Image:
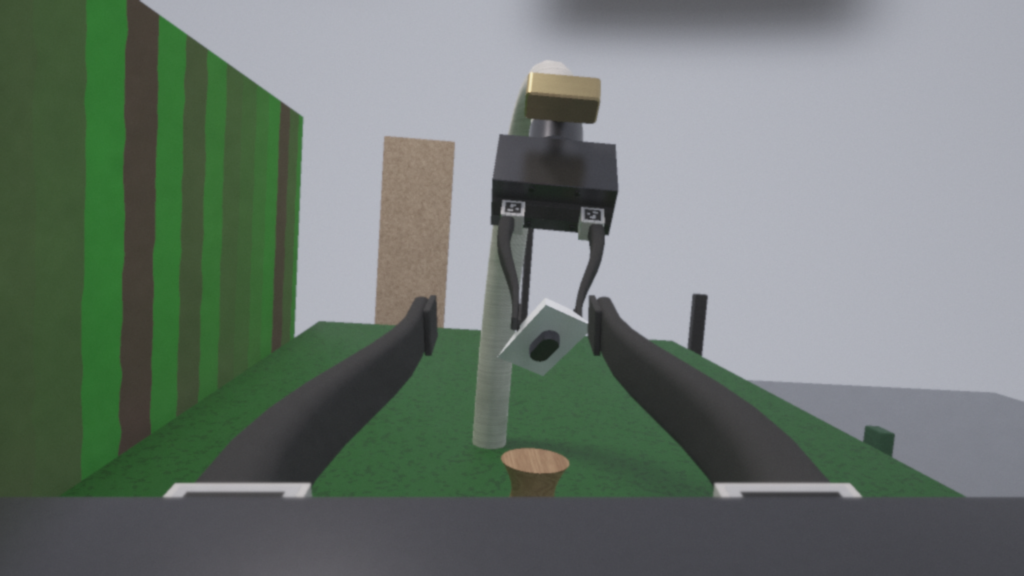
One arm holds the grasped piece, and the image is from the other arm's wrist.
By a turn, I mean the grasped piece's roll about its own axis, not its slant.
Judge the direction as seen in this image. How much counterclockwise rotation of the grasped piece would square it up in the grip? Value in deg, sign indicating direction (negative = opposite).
27
